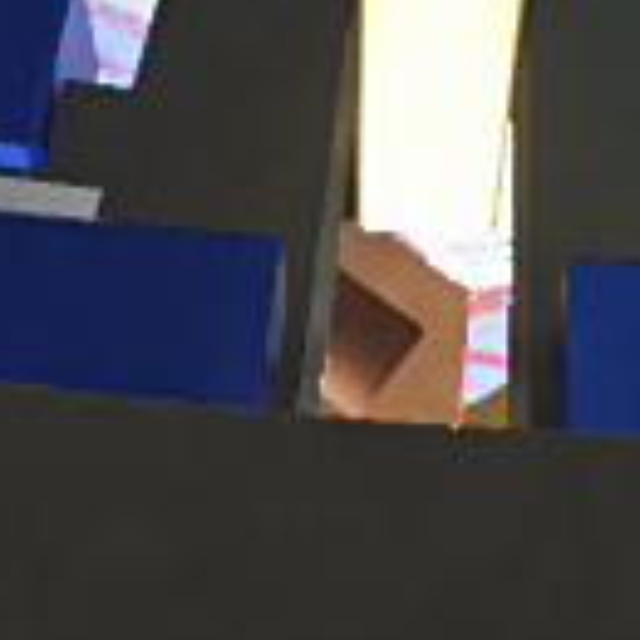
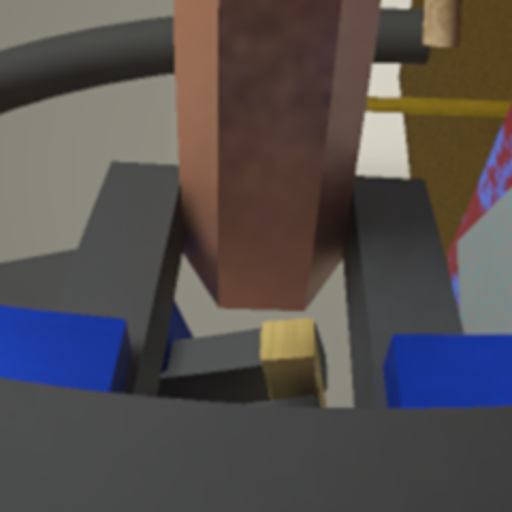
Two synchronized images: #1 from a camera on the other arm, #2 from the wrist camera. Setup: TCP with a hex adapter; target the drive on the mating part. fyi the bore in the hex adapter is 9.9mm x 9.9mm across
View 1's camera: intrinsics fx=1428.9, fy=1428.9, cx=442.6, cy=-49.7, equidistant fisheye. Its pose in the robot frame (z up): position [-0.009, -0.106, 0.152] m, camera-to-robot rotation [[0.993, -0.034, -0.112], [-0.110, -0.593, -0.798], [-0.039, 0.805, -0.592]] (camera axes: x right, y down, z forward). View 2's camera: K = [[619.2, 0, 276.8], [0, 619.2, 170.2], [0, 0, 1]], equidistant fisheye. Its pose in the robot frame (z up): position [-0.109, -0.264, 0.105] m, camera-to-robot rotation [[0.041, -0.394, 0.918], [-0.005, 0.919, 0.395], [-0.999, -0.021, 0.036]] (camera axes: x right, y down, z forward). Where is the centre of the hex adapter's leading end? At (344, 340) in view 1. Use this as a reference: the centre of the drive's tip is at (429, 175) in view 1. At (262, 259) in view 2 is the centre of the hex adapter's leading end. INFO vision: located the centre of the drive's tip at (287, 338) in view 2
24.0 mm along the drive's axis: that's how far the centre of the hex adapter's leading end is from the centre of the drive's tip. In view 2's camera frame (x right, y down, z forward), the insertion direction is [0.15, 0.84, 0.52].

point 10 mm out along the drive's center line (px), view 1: (424, 252)
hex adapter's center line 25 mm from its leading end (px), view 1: (332, 412)
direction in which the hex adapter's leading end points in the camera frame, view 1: [0.11, -0.54, -0.84]
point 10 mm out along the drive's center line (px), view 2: (279, 299)
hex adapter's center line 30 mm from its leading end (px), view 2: (272, 79)
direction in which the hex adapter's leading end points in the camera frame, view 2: [-0.05, 0.81, 0.59]
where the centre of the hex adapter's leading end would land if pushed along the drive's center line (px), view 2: (285, 364)
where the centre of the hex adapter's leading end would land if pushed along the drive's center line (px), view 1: (342, 172)

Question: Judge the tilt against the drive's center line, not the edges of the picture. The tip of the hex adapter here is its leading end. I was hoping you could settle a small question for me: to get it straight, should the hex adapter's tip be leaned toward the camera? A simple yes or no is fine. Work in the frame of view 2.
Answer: Yes

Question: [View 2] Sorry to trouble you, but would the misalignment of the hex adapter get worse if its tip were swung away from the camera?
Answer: Yes

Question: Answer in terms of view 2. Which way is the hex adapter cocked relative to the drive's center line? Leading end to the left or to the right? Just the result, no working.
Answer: left

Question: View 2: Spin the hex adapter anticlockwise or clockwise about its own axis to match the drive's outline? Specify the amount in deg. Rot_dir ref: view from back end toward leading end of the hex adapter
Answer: clockwise, 31°

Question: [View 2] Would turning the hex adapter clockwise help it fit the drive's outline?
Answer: Yes.

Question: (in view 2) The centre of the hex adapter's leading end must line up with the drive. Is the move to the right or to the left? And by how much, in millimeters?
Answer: right, 1 mm

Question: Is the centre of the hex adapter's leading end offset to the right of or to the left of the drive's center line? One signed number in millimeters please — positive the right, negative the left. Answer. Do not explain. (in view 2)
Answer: -1

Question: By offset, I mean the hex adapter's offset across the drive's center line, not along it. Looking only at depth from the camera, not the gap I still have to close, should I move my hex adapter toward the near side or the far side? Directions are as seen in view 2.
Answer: Toward the far side.

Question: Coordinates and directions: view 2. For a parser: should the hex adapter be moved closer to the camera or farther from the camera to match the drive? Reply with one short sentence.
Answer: It should be moved farther from the camera.
